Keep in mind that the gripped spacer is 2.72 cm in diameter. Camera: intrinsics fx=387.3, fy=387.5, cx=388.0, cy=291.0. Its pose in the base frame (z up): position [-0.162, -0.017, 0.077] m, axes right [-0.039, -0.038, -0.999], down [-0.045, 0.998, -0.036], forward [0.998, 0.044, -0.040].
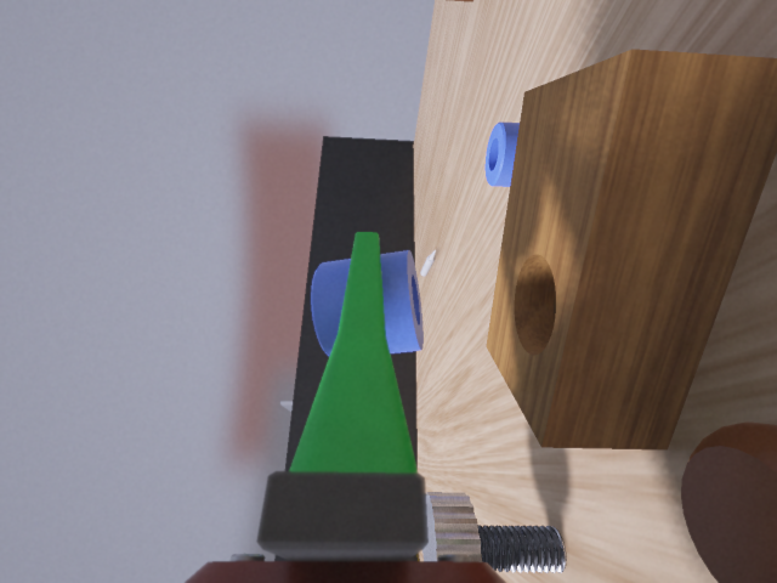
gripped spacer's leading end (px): [416, 299]
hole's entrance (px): [532, 304]
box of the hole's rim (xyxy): [514, 254, 556, 354]
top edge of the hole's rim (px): [533, 254]
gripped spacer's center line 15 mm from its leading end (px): [362, 306]
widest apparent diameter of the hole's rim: 100 px
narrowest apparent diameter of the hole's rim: 42 px
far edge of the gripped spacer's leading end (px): [420, 298]
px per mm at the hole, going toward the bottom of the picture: 3.6
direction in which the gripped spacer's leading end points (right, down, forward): [0.98, -0.12, -0.17]
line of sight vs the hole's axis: 67°
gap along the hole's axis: 32.2 mm
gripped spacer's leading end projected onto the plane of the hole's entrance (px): [532, 304]
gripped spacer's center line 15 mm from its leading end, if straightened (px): [360, 298]
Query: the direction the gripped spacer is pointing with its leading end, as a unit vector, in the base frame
[-0.20, -0.17, -0.96]
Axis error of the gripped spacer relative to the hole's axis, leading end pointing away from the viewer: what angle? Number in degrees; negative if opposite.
-13
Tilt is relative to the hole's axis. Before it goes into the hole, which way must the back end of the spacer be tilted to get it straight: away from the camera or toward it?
The back end must be tilted 13° toward the camera.
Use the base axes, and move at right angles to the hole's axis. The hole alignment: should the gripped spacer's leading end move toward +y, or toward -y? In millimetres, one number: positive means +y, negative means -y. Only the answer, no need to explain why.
0.1
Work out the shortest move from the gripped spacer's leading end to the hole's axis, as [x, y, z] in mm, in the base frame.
[0.1, 0.1, 0.0]
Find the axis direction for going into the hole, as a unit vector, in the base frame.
[0.00, 0.00, -1.00]
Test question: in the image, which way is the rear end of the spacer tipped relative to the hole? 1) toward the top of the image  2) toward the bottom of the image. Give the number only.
2
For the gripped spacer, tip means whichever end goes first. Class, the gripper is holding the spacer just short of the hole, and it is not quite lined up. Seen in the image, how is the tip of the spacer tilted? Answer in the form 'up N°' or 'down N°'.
up 9°
